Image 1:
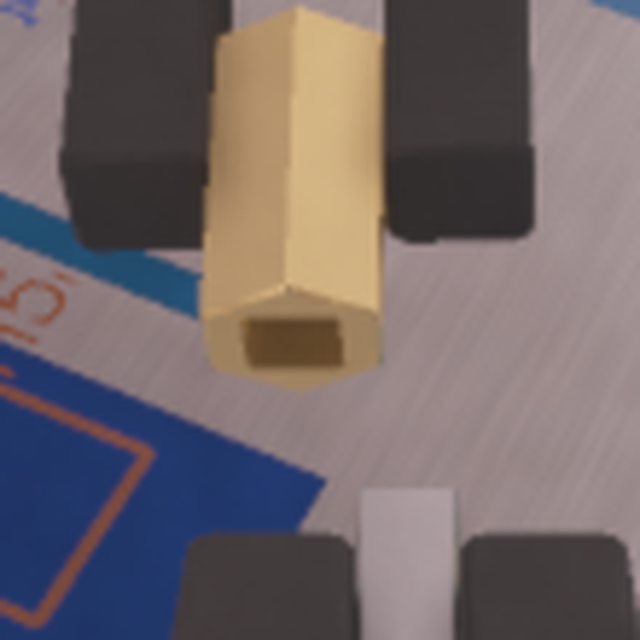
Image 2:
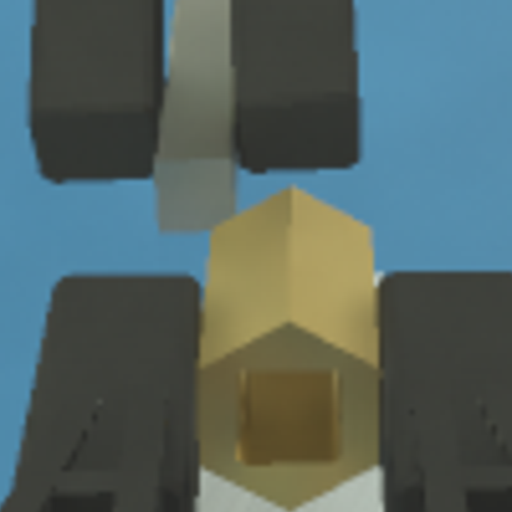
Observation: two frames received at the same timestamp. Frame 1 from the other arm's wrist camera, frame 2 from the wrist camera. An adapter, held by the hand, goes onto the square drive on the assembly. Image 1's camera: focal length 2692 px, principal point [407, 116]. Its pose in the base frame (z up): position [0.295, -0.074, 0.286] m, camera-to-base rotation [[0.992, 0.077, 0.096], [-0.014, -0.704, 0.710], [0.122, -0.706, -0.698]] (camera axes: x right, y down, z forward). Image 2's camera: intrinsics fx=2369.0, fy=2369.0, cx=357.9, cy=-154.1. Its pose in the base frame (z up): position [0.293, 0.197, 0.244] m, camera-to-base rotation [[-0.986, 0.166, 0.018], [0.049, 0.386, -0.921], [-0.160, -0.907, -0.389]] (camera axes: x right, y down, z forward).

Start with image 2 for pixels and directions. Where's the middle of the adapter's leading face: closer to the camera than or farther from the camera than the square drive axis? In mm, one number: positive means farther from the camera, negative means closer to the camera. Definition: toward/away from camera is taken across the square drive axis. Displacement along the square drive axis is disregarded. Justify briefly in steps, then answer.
Image 2: leading end at [291, 269], square drive at [194, 196]
Image 1: leading end at [292, 343], square drive at [407, 514]
Let g be the gap along the axis, d the offset away from image 2's camera, and s the offset to the right in image 2
s ≈ 7.8 mm
In image 2 it looks 4.9 mm out along the axis: 0.42 g + 0.91 d - 0.04 s = 4.9
In image 1 it looks 11.5 mm out along the axis: 0.86 g - 0.5 d - 0.05 s = 11.5
Solving: g = 13.5 mm, d = -0.5 mm
Answer: -0.5

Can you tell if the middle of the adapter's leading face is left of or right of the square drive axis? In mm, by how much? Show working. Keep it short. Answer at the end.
Leading end at [291, 269], square drive at [194, 196]
Gap along the axis ≈ 13.4 mm
Pushed straight on, it lands at [291, 194]
Its miss has a component of 96.1 px right
Scale that way ≈ 12.39 px/mm
Offset = 96.1 / 12.39 = 7.8 mm
Answer: right, 7.8 mm

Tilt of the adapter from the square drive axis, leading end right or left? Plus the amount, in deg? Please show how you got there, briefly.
Leading end at [291, 269]
20 mm back along its center line: [289, 391]
If it were straight, that would be at [292, 403]
The difference has a component of 3.6 px left
At about 14.87 px/mm, that's 3.6 / 14.87 = 0.2 mm
Its rear end leans asin(0.2 / 20) = 1° that way, so its leading end points right
Answer: right, 1°

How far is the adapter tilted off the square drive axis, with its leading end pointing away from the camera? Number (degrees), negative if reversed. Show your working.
Leading end at [291, 269]
20 mm back along its center line: [289, 391]
If it were straight, that would be at [292, 403]
The difference has a component of 11.4 px closer to the camera
At about 13.32 px/mm, that's 11.4 / 13.32 = 0.9 mm
Its rear end leans asin(0.9 / 20) = 3° that way, so its leading end points farther from the camera
Answer: 3
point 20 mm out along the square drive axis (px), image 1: [407, 262]
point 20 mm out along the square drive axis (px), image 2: [185, 312]
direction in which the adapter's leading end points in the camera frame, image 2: [-0.02, -0.24, 0.97]
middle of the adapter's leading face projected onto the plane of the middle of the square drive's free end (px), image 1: [287, 516]
